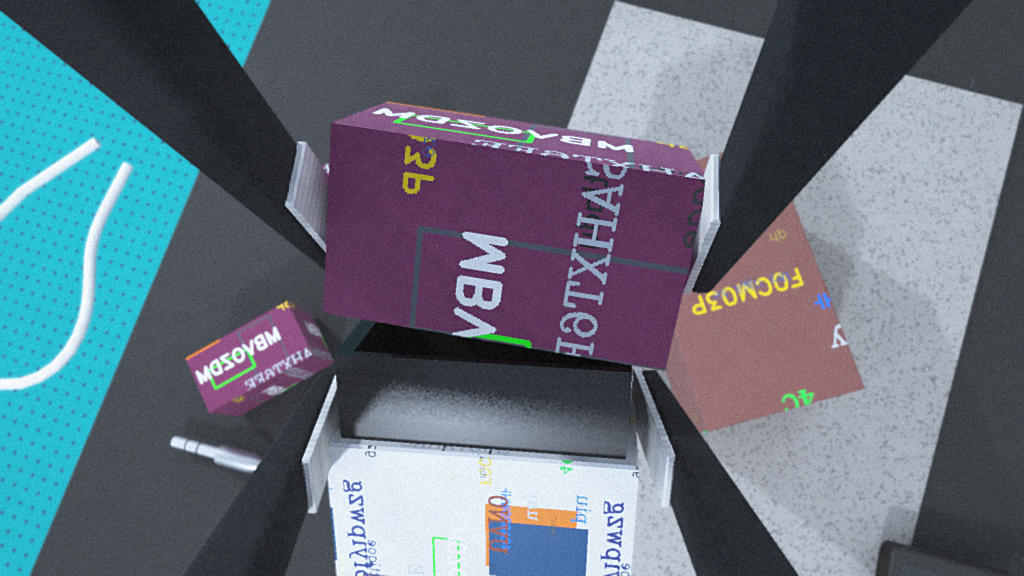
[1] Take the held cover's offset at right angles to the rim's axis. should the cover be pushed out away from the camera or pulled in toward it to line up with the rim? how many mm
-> pushed out away from the camera, 1.4 mm

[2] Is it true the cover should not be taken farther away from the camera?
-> No

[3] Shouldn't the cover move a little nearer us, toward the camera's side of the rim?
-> No

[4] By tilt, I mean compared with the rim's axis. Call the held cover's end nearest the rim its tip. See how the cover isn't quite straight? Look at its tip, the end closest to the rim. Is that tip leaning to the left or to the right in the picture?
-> Left

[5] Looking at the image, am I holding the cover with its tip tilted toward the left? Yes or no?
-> Yes

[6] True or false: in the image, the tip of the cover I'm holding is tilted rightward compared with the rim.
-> False

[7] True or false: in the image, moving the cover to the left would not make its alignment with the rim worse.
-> True

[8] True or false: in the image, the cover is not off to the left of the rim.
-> True
